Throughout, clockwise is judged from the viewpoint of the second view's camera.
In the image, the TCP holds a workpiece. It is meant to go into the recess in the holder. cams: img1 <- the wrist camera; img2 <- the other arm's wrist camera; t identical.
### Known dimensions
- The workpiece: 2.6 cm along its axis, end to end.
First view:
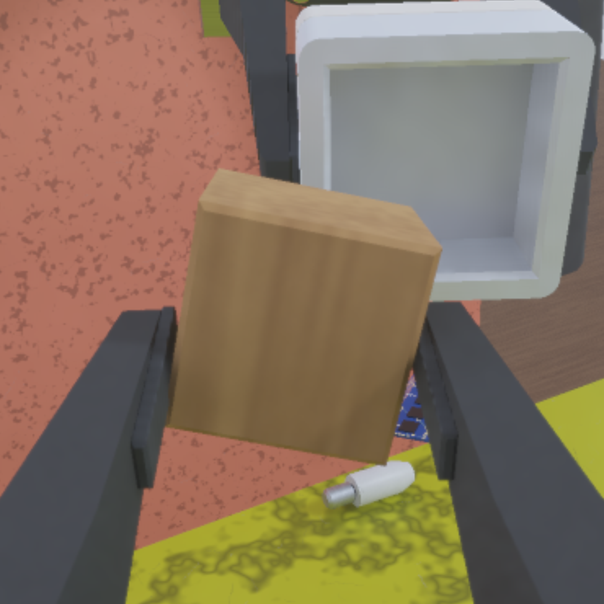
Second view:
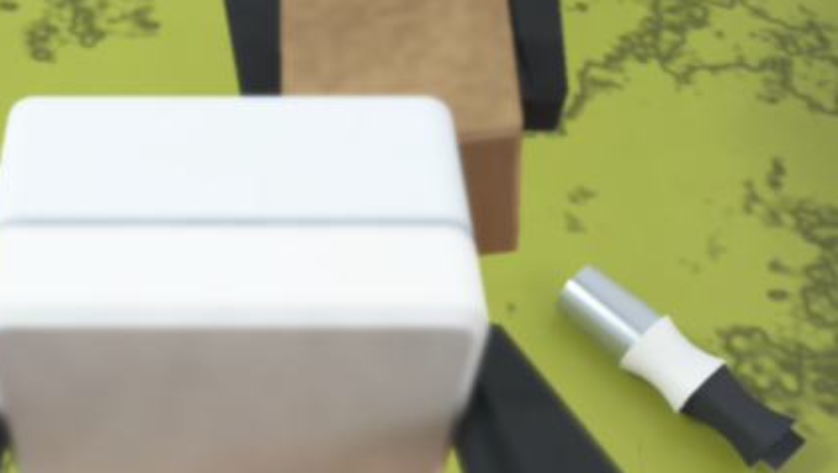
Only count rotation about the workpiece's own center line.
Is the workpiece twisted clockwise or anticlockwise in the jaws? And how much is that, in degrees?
13° anticlockwise

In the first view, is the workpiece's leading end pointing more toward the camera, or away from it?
Away

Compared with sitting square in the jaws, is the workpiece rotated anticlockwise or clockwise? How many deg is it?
13° anticlockwise
